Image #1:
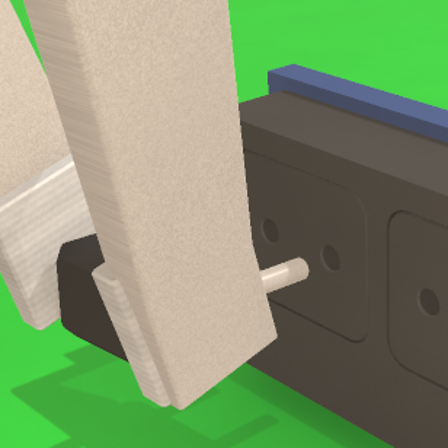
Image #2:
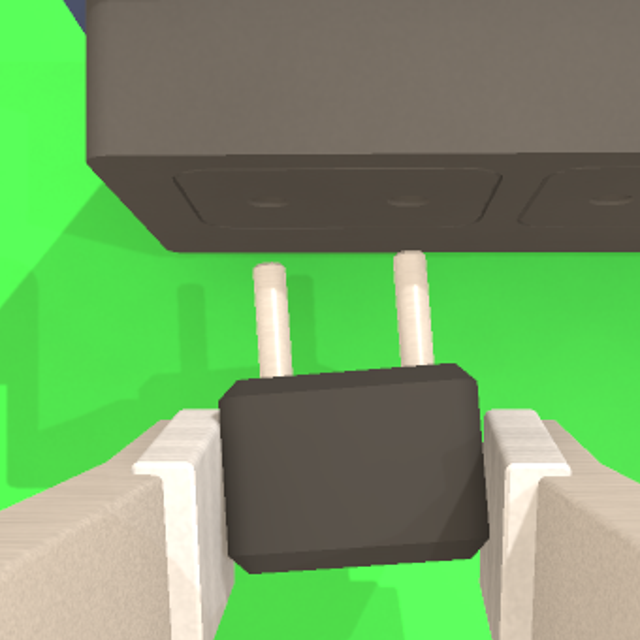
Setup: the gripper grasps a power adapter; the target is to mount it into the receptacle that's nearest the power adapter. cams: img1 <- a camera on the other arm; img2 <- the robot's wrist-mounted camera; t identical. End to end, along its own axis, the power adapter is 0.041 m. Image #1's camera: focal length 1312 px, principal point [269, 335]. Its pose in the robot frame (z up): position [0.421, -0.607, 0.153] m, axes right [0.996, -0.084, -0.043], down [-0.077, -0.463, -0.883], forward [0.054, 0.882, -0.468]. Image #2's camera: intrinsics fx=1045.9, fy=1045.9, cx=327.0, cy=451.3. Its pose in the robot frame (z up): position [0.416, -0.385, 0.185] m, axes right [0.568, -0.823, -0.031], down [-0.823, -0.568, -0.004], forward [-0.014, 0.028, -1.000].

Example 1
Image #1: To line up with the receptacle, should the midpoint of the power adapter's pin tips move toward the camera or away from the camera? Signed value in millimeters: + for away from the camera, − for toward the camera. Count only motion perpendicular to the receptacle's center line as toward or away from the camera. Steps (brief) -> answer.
Image #1: tip at [269, 255], receptacle at [298, 244]
Image #2: tip at [338, 259], receptacle at [338, 201]
Let g be the gap along the axis, d the offset away from image #1's camera, and s the offset downward in image #1
s ≈ -0.1 mm
In image #1 it looks 6.3 mm out along the axis: 0.81 g + 0.58 d = 6.3
In image #2 it looks 0.0 mm across the axis (right is positive): -0.86 d + 0.52 s = 0.0
Solving: g = 7.8 mm, d = -0.1 mm
Answer: 0.1

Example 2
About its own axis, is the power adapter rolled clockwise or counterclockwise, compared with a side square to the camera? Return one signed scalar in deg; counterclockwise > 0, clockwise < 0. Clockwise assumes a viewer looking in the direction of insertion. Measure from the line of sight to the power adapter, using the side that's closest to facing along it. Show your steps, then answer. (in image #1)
Across its tip, its midline runs from [269, 245] to [269, 265]
Square to the camera, that would run from [265, 245] to [272, 265]
So it's rolled about 28° clockwise
Answer: -28

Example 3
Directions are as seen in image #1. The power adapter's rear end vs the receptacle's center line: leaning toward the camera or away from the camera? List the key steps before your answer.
If it were straight, the power adapter would be seen about 56° from end-on
It's seen about 50° from end-on
Its rear end leans 56 - 50 = 6° toward the camera, so its tip points away from the camera
Answer: Toward

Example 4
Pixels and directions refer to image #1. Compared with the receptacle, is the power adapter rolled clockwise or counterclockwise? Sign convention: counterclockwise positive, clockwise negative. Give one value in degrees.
1

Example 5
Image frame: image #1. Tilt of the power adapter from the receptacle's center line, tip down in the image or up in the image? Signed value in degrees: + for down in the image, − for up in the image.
1

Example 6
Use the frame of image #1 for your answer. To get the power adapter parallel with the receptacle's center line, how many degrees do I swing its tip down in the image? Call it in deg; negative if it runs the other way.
-1
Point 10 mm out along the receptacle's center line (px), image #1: [260, 259]
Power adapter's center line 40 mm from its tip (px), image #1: [109, 311]
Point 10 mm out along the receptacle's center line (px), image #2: [338, 275]
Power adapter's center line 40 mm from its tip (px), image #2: [360, 555]
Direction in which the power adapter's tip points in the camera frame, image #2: [-0.07, -0.99, 0.07]
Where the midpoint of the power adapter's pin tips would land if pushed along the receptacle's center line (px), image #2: [338, 201]
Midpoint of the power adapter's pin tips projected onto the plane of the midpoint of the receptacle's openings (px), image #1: [299, 244]

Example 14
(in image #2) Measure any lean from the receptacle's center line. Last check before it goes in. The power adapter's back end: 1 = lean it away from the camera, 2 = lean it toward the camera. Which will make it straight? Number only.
1

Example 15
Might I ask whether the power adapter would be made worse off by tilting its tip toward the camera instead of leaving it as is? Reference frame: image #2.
No
